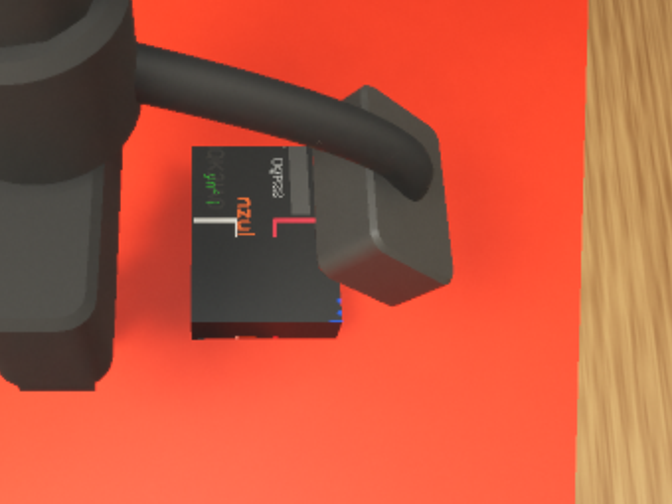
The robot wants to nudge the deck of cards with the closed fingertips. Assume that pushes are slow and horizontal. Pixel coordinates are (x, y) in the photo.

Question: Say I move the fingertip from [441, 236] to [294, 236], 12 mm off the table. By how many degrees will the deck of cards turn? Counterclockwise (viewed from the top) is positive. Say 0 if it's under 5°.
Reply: 0

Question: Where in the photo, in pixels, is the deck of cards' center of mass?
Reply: [262, 240]

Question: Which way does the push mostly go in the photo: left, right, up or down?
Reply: left
